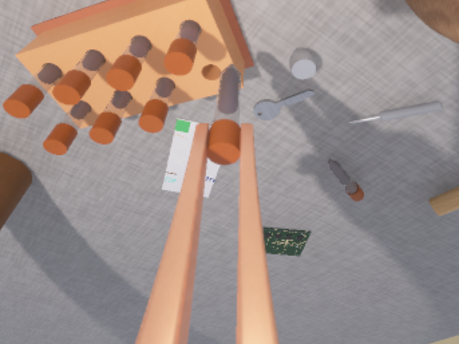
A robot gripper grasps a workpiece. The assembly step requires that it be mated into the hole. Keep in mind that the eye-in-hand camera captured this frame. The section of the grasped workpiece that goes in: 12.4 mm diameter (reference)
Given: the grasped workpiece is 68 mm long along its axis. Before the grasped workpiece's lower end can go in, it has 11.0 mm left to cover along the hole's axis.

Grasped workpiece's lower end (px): (231, 65)
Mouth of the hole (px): (211, 72)
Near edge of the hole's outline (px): (212, 64)
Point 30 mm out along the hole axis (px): (205, 102)
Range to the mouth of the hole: 20.9 cm
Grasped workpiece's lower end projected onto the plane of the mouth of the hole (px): (232, 56)
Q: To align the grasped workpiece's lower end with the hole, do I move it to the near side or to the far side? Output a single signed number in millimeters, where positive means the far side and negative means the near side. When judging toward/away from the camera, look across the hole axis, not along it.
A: 15.6
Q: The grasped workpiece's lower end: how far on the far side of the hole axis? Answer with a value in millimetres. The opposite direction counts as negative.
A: -15.6
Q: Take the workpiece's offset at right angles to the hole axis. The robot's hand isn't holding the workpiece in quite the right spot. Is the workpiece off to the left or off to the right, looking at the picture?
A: It's off to the right.
